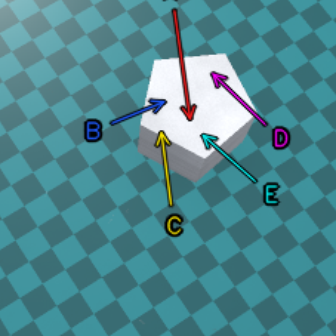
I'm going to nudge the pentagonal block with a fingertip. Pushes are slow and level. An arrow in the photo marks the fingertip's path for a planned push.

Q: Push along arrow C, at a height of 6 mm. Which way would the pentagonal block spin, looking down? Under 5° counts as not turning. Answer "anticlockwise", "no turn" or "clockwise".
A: clockwise
